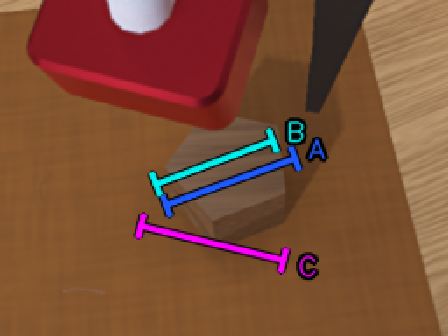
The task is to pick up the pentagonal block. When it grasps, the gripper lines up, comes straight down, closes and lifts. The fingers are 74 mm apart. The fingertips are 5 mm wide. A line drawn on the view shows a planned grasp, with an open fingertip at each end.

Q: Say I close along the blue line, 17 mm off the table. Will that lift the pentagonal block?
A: Yes.
